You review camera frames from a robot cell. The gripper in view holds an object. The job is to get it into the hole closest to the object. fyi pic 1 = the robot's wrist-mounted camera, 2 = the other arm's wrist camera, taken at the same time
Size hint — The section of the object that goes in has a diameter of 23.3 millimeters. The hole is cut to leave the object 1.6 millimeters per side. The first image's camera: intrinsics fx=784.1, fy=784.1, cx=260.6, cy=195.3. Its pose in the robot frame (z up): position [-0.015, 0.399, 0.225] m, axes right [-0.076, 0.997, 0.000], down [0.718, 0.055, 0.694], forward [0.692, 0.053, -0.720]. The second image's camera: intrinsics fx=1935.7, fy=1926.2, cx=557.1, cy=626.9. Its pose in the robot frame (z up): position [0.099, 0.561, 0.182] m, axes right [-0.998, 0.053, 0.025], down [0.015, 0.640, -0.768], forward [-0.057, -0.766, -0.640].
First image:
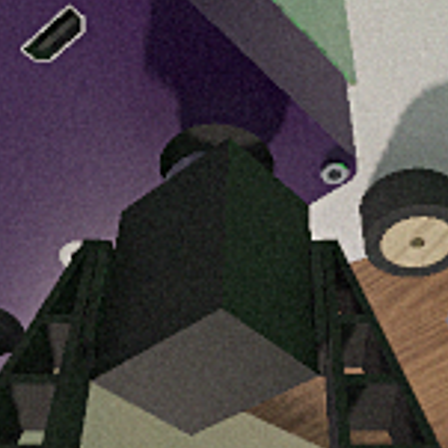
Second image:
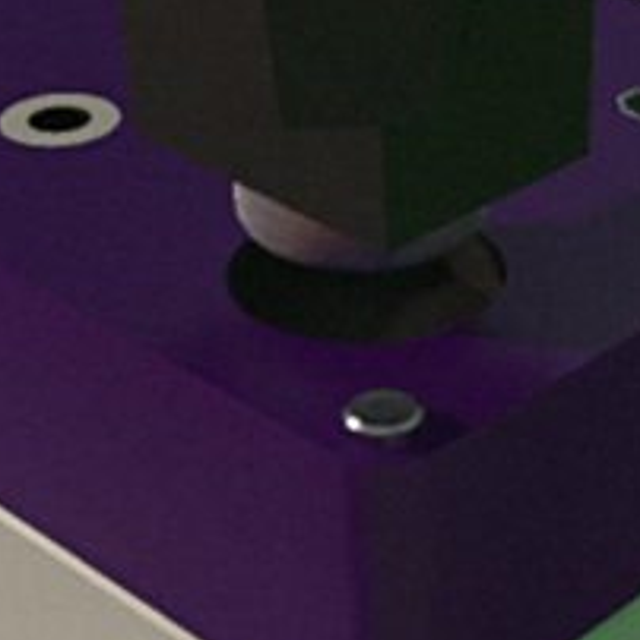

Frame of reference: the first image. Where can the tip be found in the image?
(216, 187)
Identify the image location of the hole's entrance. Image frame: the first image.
(217, 168)
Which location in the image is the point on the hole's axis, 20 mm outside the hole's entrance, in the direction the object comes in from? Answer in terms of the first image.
(213, 232)
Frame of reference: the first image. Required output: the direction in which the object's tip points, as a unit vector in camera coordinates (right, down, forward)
[0.00, -0.69, 0.72]
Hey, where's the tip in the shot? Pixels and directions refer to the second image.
(364, 211)
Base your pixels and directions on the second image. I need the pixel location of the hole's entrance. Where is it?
(366, 270)
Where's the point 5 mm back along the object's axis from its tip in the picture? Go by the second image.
(361, 161)
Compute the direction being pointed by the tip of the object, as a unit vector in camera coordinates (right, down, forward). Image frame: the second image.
[-0.02, 0.77, 0.64]
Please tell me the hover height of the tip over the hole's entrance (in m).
0.0062 m
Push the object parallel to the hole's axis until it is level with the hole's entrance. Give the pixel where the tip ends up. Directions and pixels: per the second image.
(366, 270)
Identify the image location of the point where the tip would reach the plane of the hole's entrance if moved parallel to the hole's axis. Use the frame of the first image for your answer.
(217, 168)
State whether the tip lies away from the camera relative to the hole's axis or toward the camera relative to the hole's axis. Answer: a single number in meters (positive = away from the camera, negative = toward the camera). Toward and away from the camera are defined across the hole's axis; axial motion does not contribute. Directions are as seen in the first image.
0.0000
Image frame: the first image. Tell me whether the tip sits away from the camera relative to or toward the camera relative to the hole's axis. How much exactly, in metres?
0.0000 m
